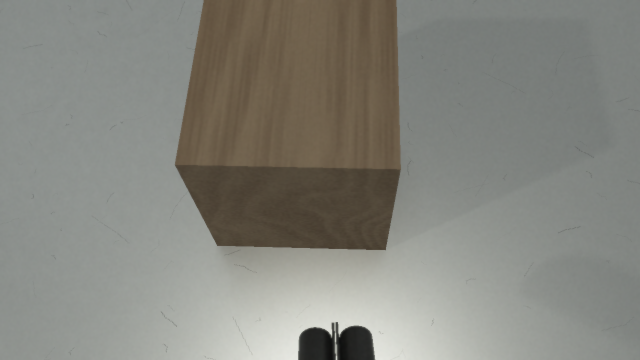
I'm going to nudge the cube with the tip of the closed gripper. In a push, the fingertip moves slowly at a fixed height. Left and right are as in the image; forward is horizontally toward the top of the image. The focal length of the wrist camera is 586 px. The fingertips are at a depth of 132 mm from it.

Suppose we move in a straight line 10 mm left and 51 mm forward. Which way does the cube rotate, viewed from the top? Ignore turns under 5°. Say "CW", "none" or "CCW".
none

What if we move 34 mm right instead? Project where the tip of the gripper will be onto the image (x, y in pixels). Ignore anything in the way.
(489, 339)

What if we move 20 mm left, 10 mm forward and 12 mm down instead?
(256, 311)
